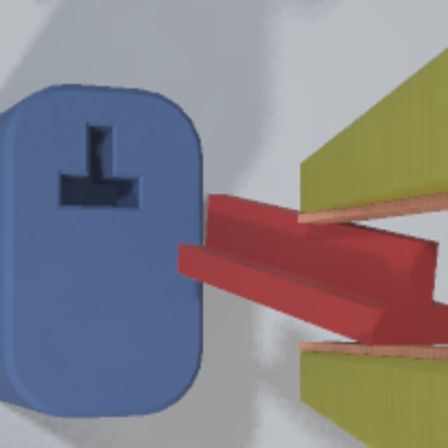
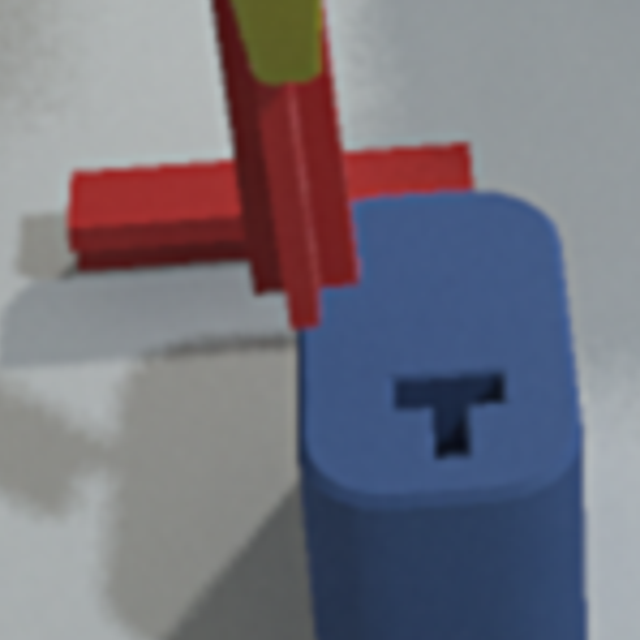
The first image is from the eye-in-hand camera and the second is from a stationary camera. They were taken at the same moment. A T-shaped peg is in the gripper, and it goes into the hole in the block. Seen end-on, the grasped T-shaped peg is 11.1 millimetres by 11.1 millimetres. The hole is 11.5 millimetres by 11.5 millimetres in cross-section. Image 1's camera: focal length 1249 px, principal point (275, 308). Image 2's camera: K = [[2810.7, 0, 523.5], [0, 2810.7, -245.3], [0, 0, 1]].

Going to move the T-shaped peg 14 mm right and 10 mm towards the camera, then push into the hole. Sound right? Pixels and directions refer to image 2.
No. Swing the T-shaped peg's tail end 3° right and 10° towards the camera, pivoting on its tip. Then make that move, and push it straight in.
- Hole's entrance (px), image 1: (102, 165)
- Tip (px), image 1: (216, 233)
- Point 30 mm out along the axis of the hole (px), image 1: (175, 140)
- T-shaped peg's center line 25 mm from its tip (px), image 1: (300, 258)
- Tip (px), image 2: (305, 298)
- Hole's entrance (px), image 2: (448, 413)
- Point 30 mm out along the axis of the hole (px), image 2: (435, 191)
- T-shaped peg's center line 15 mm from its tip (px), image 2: (288, 174)
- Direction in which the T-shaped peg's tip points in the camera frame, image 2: [0.09, 0.92, 0.37]
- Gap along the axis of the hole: 8 mm
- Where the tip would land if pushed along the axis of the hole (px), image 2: (311, 356)
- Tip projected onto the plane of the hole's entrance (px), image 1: (195, 236)
